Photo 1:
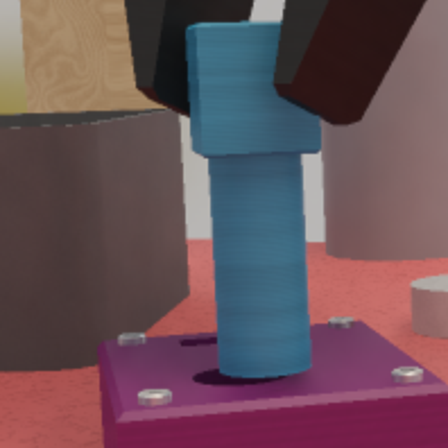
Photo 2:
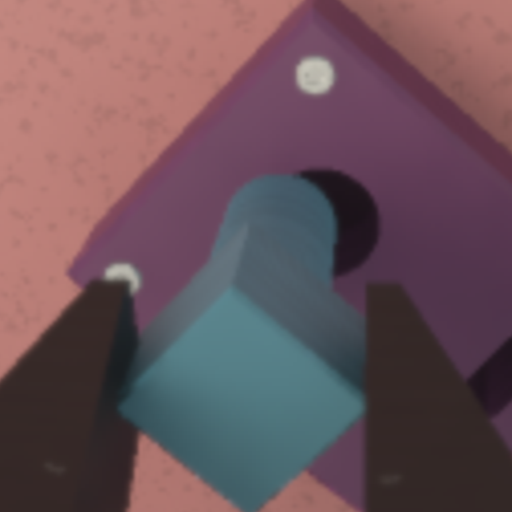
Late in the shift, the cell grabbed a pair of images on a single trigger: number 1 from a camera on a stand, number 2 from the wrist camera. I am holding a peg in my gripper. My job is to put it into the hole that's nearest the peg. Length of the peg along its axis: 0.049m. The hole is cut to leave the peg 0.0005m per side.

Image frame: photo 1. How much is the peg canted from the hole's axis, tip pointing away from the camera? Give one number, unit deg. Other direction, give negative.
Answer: 0
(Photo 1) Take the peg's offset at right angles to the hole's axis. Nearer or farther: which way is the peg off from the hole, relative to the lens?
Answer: Nearer
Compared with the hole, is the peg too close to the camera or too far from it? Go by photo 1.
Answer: Too close
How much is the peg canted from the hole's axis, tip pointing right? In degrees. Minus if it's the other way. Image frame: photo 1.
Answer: 0
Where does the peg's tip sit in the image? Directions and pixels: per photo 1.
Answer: (265, 367)
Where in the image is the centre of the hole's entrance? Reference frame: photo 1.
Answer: (241, 375)
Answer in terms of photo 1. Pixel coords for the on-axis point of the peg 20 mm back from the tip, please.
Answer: (258, 230)
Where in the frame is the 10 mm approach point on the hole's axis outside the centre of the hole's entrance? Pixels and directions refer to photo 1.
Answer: (237, 307)
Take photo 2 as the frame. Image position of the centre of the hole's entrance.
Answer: (321, 224)
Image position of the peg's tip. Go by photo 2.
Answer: (279, 226)
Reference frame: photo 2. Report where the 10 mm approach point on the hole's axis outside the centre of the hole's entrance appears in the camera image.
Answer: (317, 252)
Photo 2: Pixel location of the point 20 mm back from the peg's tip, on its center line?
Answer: (266, 287)
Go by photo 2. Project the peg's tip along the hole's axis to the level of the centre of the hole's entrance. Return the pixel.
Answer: (280, 222)
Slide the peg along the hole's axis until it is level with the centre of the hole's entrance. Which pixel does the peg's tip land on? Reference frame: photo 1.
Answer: (266, 378)
